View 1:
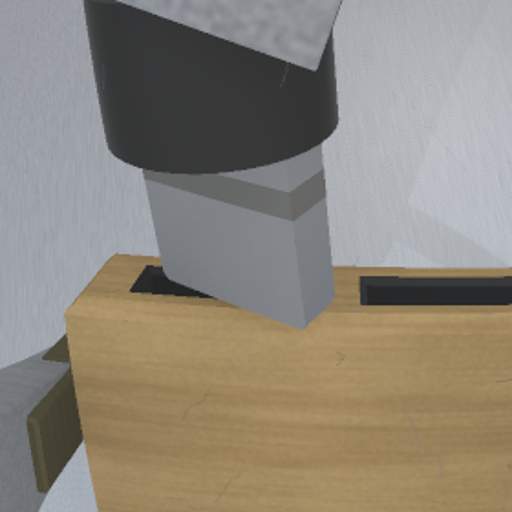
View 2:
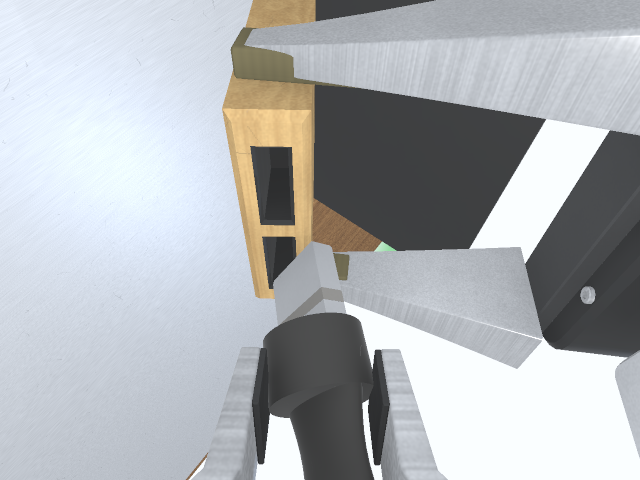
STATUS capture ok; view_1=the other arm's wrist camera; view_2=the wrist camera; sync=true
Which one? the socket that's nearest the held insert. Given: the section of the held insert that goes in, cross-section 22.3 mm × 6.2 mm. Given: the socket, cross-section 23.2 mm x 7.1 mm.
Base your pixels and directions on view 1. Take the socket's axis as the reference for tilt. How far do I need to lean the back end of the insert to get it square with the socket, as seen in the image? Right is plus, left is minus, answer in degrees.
7°
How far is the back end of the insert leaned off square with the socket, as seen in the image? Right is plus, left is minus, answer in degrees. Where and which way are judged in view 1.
-7°
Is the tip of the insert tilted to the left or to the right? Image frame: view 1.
The tip is tilted to the right.
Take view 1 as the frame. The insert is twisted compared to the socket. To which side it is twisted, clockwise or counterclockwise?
Clockwise
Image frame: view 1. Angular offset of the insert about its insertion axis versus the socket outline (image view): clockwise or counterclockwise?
clockwise
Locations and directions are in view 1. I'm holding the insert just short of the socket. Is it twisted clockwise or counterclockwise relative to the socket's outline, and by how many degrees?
Clockwise, 32 degrees.
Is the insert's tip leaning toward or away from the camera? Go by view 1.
It's leaning away from the camera.
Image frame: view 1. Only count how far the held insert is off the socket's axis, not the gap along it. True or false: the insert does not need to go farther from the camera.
False
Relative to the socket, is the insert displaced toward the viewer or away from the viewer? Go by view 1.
Toward the viewer
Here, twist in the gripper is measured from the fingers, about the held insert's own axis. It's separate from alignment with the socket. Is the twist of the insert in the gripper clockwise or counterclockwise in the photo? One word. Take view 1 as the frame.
clockwise
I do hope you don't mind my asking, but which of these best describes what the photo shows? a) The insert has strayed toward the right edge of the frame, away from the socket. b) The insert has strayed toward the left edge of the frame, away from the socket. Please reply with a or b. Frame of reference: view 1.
a
